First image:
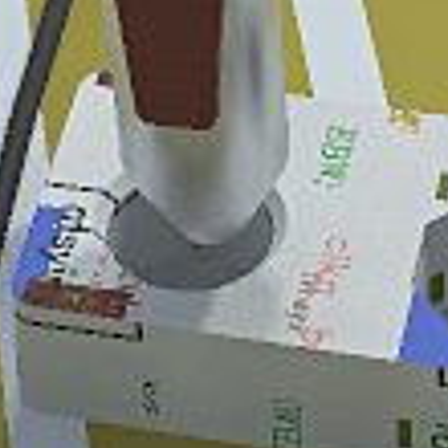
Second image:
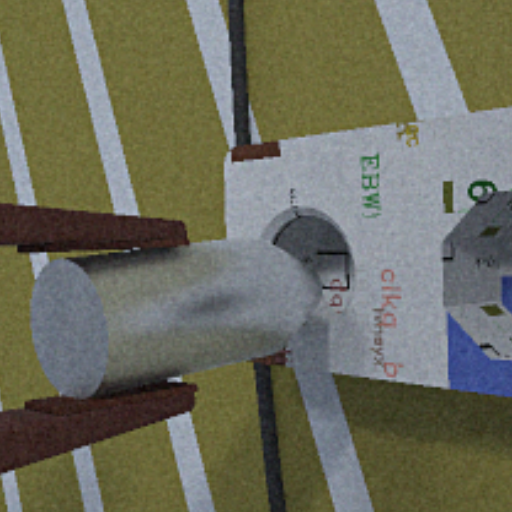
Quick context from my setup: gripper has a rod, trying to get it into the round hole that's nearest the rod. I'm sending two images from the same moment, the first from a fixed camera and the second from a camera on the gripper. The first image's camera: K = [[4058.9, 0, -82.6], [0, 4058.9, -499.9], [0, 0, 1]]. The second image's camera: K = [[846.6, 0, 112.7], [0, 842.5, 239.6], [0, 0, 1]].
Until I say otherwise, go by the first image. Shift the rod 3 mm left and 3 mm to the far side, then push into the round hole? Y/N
No. Tilt the rod's tail end 2 deg right and 3 deg to the far side, pivoting on its tip. Then make that move, and push it straight in.
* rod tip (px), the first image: (211, 217)
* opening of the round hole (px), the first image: (189, 221)
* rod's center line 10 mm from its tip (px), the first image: (205, 157)
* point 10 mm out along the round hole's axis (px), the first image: (187, 158)
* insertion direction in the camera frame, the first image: [0.07, 0.82, 0.56]
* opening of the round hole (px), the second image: (301, 271)
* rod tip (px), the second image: (302, 287)
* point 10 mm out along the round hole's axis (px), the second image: (261, 274)
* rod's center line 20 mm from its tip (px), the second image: (215, 303)
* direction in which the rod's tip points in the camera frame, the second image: [0.81, -0.09, 0.58]
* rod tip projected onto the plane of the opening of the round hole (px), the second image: (316, 286)
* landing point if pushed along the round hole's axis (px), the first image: (212, 239)
